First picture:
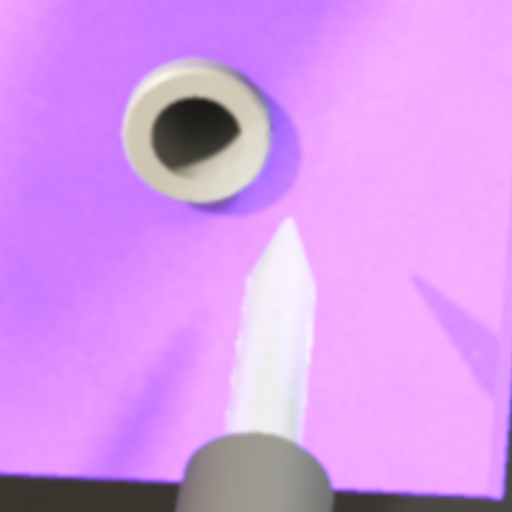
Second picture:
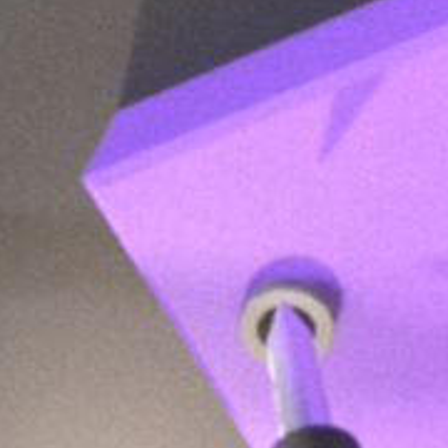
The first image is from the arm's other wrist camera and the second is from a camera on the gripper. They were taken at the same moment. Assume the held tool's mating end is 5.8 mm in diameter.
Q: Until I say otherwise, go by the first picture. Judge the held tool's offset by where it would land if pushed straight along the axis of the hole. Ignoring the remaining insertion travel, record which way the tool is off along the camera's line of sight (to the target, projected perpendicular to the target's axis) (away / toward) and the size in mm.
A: Away, 4 mm
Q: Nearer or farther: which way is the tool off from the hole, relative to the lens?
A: Farther
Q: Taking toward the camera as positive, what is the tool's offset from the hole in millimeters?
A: -4 mm
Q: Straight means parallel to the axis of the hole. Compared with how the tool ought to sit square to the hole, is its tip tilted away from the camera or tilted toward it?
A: Toward it
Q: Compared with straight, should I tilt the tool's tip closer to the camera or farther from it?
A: Farther from the camera.
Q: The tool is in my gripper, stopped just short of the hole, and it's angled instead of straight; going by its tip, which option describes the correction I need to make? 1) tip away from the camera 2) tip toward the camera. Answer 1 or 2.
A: 1
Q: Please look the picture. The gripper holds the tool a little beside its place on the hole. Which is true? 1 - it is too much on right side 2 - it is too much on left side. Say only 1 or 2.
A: 1
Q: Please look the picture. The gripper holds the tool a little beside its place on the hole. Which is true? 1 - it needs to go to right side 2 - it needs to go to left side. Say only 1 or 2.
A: 2
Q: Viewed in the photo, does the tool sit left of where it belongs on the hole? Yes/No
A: No
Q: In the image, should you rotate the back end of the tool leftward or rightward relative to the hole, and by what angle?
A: Rightward, 3°
